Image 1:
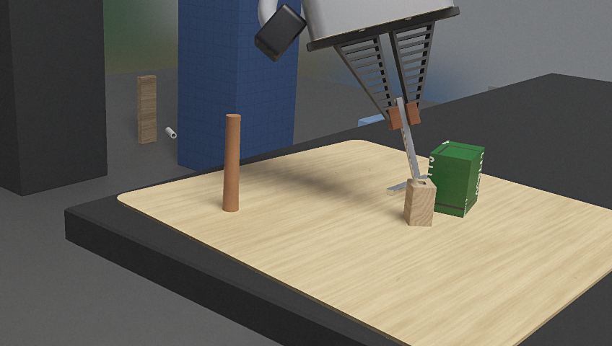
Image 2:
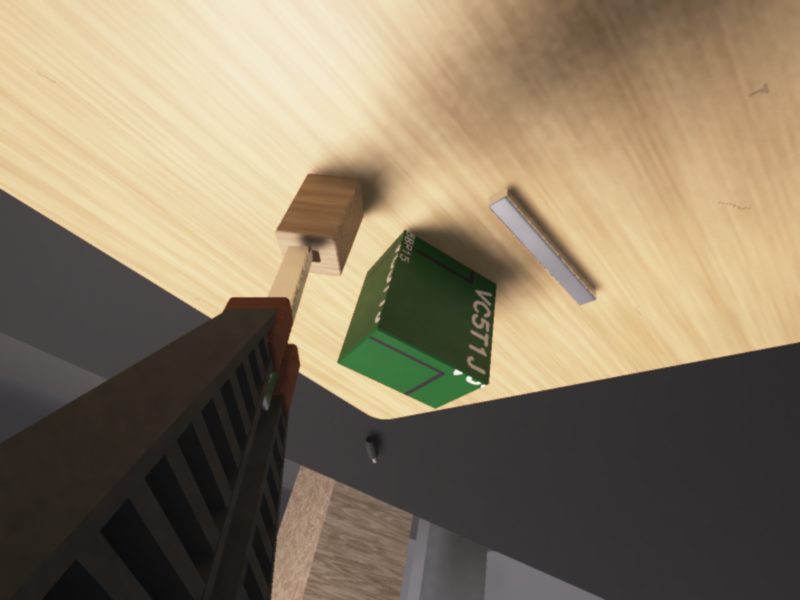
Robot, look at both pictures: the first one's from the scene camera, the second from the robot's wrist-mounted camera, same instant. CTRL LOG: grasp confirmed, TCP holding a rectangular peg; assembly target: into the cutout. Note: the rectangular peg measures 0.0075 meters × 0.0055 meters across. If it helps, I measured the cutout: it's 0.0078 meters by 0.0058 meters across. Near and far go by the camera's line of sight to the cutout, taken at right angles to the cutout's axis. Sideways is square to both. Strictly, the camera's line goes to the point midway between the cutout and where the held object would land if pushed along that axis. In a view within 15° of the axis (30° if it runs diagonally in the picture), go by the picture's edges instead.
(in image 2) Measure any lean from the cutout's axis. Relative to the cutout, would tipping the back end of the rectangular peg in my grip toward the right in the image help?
No
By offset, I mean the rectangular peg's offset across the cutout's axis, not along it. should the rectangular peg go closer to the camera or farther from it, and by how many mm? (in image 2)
farther from the camera, 3.8 mm
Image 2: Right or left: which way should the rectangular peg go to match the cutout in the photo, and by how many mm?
Right, 2.6 mm
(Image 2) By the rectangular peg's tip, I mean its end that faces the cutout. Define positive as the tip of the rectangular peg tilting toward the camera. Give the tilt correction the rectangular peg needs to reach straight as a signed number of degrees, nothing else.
20.4
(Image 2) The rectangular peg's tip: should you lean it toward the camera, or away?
toward
